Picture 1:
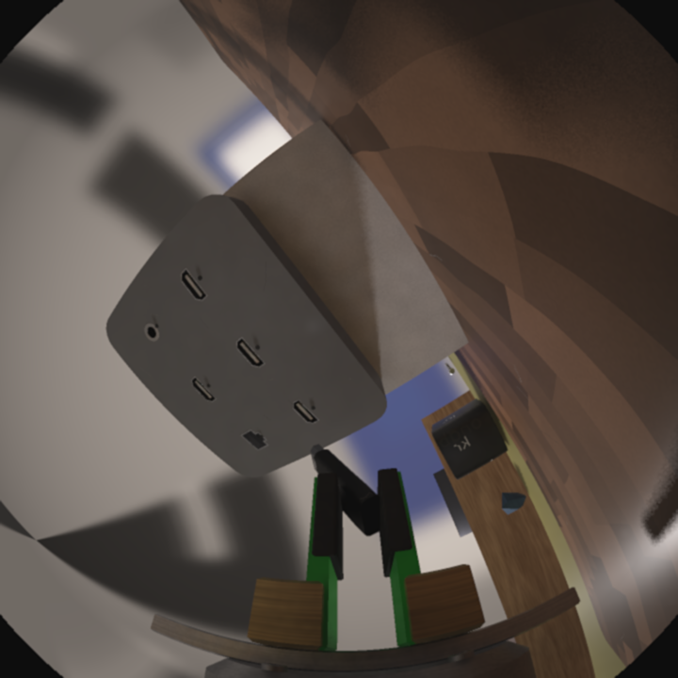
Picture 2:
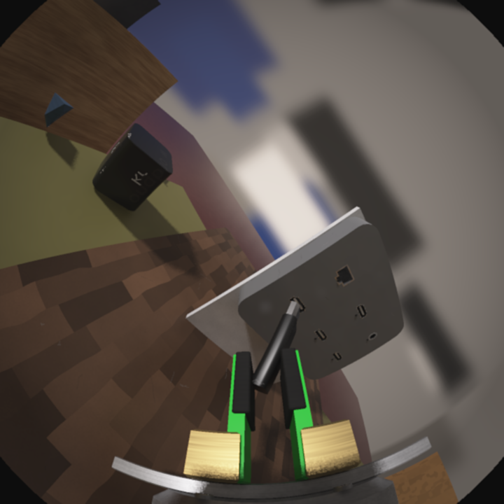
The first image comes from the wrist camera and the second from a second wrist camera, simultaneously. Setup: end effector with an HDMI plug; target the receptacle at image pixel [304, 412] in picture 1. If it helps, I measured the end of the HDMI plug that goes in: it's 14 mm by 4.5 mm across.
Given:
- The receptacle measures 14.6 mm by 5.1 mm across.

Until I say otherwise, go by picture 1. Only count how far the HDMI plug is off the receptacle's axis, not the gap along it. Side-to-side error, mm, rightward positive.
8.2 mm
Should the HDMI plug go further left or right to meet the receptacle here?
left
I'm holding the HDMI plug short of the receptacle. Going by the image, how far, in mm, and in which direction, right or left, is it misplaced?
8.2 mm, right
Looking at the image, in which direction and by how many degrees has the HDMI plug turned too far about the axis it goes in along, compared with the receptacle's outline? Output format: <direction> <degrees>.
clockwise 31
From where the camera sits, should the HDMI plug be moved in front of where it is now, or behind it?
in front
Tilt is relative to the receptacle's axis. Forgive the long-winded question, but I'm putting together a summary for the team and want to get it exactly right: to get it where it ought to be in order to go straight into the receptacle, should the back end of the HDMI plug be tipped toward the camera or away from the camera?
Away
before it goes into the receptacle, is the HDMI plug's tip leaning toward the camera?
no
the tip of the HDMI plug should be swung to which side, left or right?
right
